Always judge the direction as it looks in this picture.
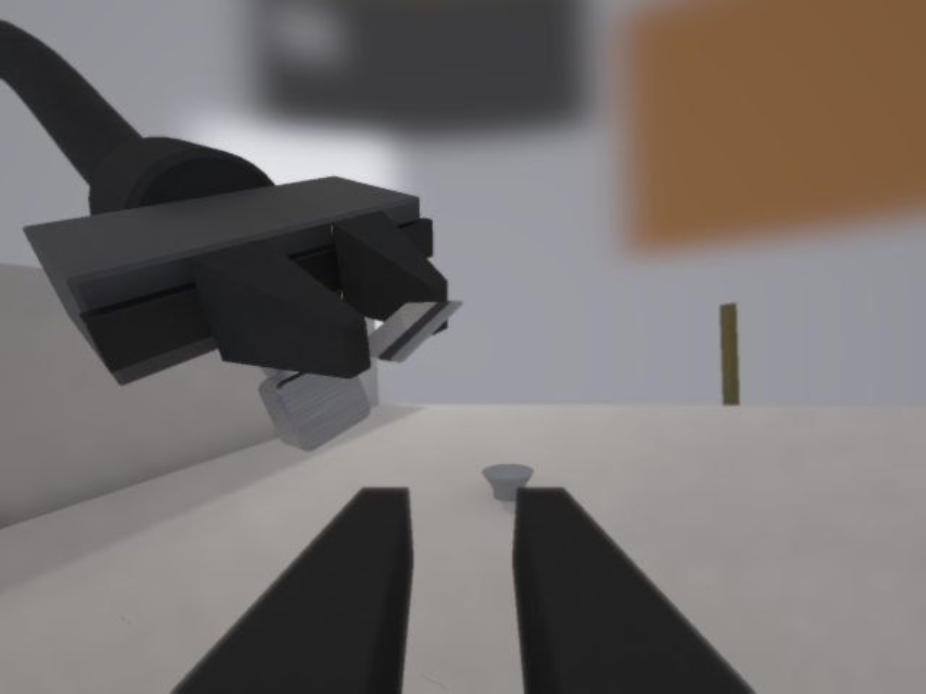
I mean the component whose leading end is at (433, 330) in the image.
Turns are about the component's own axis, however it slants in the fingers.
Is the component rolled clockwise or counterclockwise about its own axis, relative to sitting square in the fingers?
Counterclockwise
